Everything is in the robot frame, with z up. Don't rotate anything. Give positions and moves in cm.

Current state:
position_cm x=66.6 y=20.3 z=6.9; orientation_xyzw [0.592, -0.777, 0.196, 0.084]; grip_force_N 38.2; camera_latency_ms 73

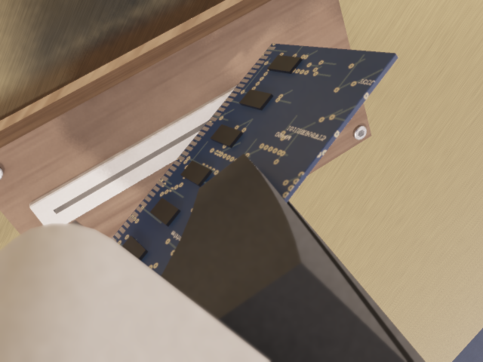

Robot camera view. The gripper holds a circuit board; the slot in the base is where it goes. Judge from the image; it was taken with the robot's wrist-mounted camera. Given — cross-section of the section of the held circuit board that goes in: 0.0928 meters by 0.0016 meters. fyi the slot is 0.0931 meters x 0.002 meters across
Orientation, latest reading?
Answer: [0.592, -0.777, 0.196, 0.084]
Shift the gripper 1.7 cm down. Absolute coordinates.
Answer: x=66.6 y=20.3 z=5.2
